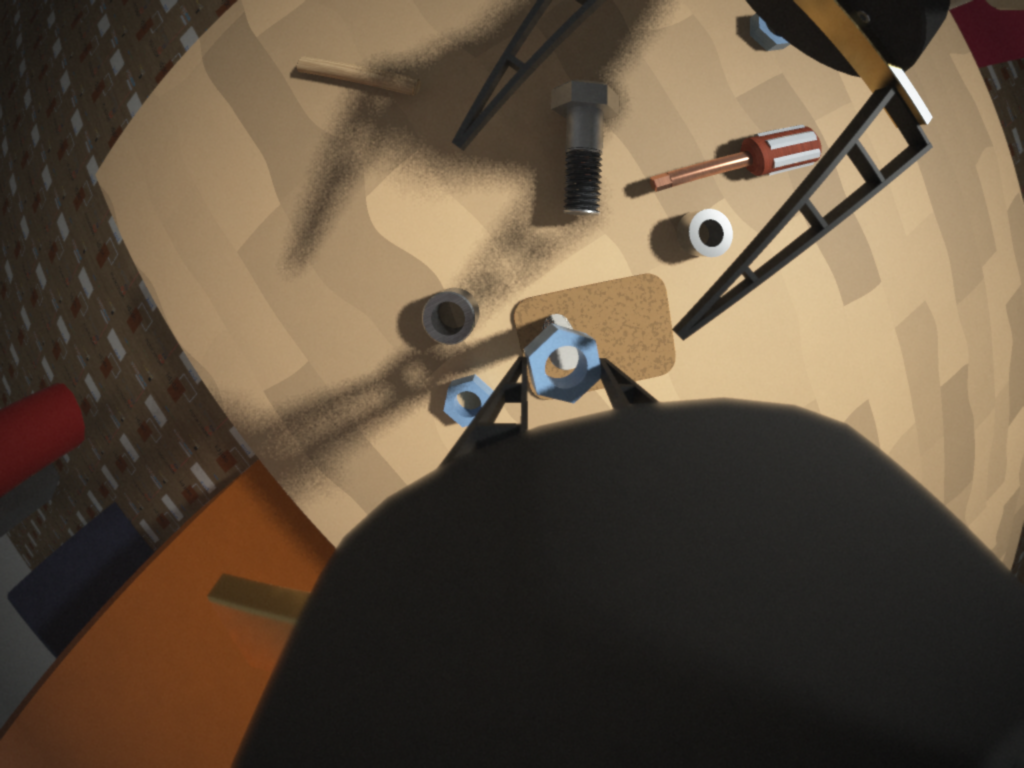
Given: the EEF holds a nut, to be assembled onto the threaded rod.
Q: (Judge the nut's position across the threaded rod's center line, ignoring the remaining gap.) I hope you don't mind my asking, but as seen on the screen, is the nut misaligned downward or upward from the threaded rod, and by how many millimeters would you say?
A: Upward, 1.1 mm
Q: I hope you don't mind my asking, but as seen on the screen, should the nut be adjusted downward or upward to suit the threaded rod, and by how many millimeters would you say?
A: Downward, 1.1 mm
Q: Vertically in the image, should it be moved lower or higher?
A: Lower
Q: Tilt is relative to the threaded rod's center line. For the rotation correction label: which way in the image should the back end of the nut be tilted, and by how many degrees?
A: Left, 8.1°
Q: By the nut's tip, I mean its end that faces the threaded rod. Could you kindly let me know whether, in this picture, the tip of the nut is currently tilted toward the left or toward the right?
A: The tip is tilted toward the left.
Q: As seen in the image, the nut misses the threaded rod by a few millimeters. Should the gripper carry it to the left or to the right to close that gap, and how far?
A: To the right, 4.5 mm
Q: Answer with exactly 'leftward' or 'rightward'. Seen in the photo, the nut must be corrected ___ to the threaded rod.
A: rightward
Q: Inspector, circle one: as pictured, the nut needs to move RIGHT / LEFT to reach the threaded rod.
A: Right
